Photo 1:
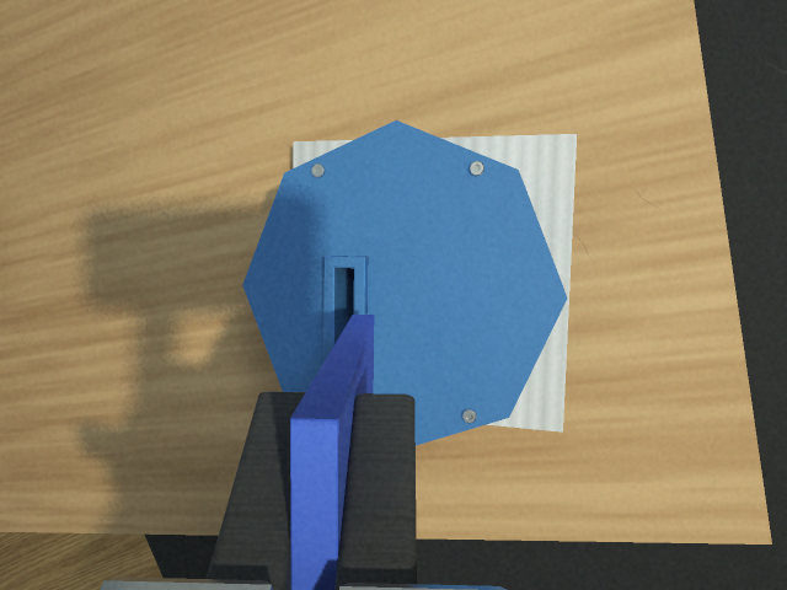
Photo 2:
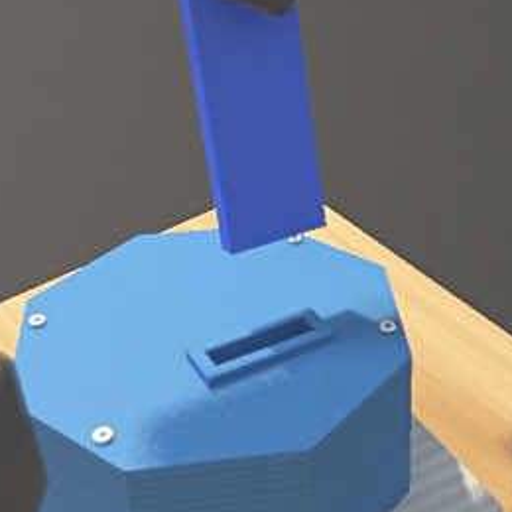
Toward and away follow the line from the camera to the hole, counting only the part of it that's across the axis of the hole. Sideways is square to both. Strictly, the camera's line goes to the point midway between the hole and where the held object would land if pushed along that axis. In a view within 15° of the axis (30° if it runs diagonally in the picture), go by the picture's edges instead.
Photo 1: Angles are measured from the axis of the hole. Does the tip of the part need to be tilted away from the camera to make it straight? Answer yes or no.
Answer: no

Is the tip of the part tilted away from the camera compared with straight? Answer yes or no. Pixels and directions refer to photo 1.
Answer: yes

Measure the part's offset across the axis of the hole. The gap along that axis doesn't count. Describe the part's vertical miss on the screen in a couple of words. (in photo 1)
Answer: Too far down

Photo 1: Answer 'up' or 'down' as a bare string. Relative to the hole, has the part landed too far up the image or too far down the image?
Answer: down

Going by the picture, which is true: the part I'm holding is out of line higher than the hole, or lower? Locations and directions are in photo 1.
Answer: lower

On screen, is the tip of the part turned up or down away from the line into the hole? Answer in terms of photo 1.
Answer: up

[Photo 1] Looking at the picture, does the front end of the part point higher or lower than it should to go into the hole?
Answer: higher

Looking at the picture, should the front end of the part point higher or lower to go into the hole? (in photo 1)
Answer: lower

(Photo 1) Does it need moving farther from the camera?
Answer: Yes.

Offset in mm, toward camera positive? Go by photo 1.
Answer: 6.2 mm
